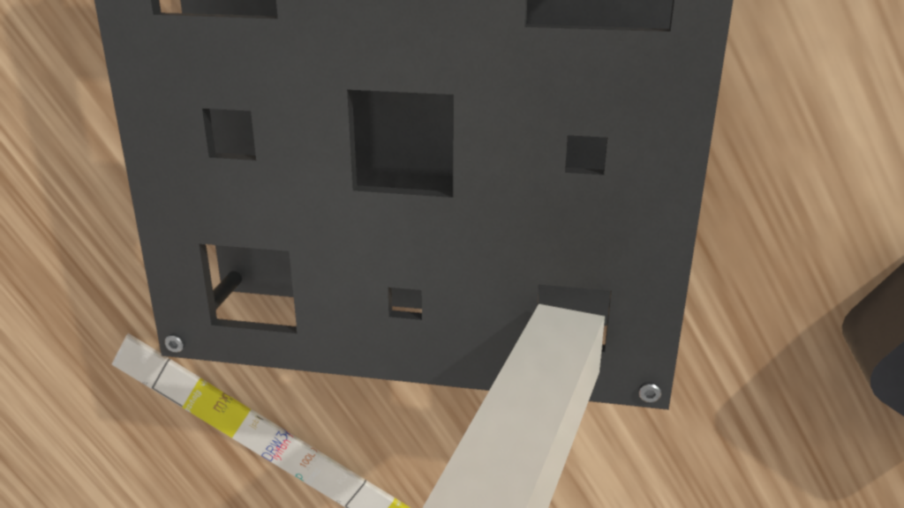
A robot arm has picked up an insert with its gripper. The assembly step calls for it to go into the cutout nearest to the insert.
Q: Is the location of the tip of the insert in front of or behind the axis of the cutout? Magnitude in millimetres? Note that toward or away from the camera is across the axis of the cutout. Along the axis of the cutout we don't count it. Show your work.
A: Leading end at (569, 338), cutout at (572, 318)
Gap along the axis ≈ 4.0 mm
Pushed straight in, it lands at (569, 330)
Its miss has a component of 11.5 px away from the viewer
Scale that way ≈ 3.4 px/mm
Offset = 11.5 / 3.4 = 3.4 mm
So: 3.4 mm behind
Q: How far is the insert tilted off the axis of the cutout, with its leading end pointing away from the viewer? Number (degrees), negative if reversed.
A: -1
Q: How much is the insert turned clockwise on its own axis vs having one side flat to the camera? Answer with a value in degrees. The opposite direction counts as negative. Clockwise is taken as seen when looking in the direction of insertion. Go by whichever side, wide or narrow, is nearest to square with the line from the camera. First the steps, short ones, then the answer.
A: Across its leading end, its midline runs from (537, 332) to (601, 344)
Square to the camera, that would run from (539, 324) to (599, 352)
So it's rolled about 17° anticlockwise
So: -17
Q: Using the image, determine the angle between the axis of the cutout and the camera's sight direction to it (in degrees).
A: 30
